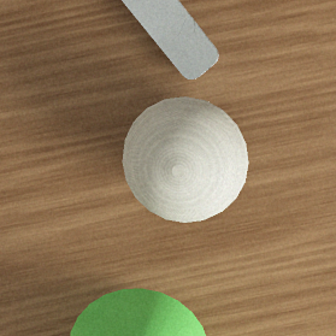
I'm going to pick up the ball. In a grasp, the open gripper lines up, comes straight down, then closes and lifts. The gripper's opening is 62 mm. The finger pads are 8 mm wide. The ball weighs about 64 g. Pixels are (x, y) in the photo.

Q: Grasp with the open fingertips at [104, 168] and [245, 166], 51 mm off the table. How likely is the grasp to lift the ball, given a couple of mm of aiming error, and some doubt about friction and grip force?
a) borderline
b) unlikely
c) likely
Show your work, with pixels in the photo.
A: Way in: clear.
The fingers overlap it by 8 mm from their tips.
They meet a corner or a slope.
That's too steep for friction to hold.
Answer: b
